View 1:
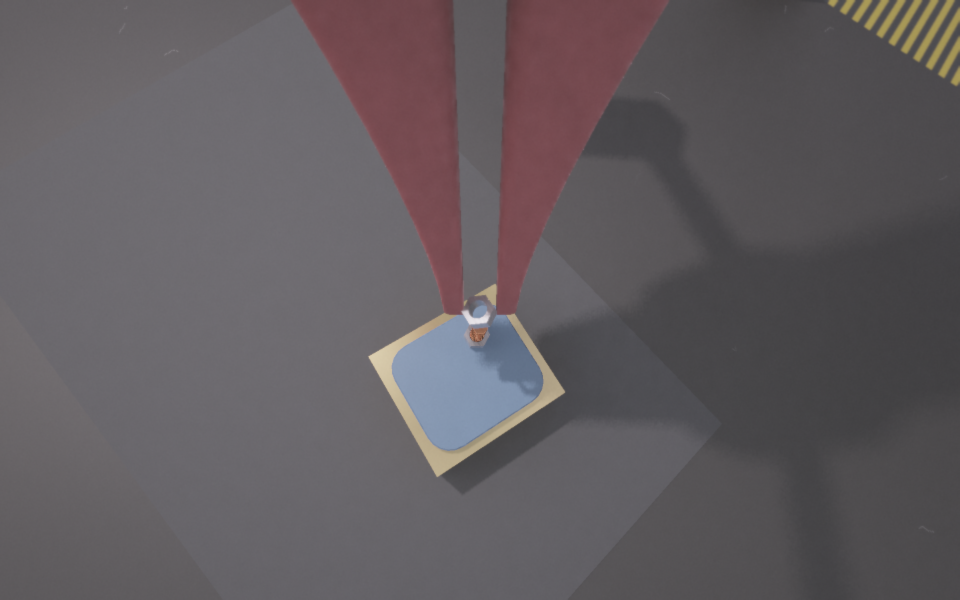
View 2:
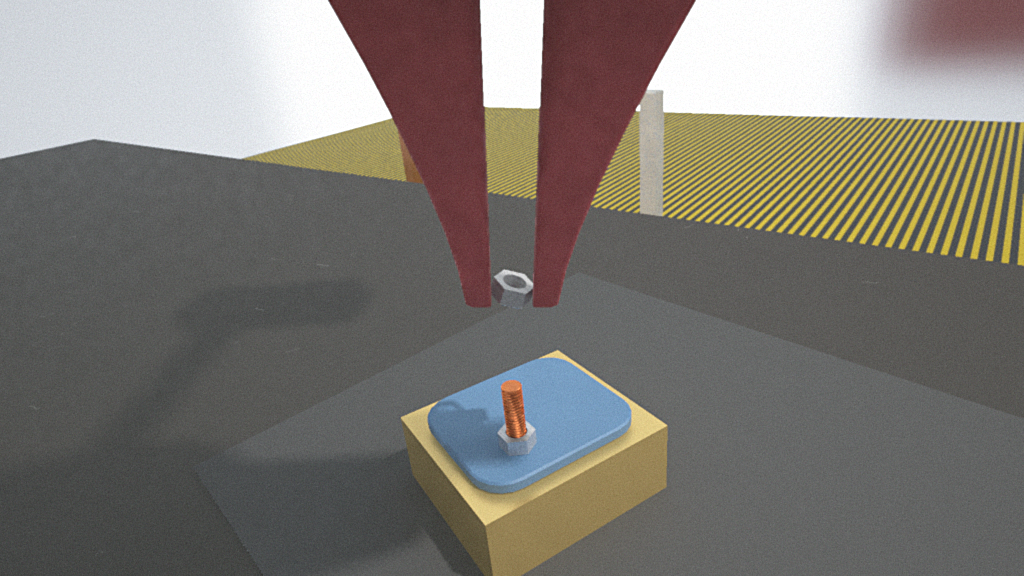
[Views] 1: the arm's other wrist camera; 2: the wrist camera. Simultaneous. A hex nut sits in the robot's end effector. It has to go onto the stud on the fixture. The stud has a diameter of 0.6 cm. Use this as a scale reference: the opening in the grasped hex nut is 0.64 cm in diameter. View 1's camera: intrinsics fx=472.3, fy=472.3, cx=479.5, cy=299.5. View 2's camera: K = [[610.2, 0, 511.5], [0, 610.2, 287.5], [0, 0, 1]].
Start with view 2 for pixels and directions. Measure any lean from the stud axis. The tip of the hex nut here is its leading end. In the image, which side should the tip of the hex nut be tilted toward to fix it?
Right
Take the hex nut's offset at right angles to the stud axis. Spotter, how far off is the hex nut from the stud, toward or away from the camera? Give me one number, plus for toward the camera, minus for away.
-1.4 mm
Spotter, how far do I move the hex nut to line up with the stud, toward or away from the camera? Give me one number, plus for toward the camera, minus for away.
+1.4 mm
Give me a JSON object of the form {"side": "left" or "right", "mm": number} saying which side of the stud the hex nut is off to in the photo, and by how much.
{"side": "right", "mm": 2.2}
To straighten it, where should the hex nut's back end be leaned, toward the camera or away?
It should be leaned away from the camera.
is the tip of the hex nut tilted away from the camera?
yes
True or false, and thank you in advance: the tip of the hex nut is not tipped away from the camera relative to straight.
False
